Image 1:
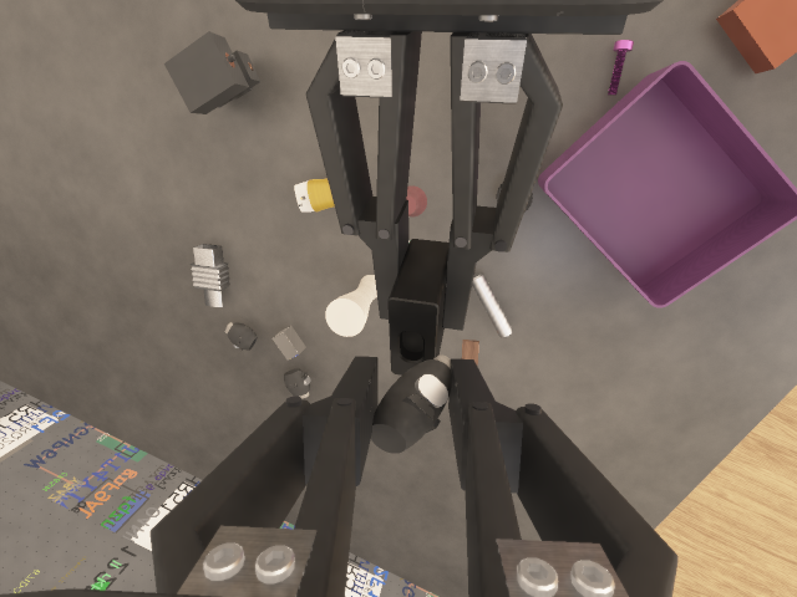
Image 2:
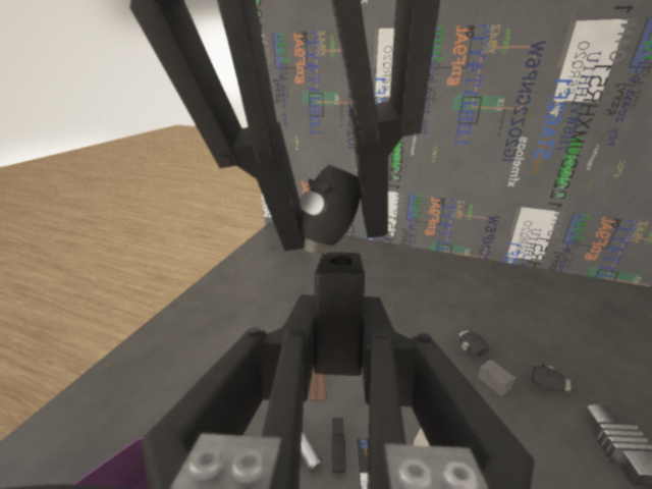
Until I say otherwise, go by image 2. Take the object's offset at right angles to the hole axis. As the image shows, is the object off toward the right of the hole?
No

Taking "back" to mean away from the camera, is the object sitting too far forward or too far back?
too far back

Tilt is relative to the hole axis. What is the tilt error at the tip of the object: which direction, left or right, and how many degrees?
Left, 20°

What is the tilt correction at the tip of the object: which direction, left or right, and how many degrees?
Right, 20°
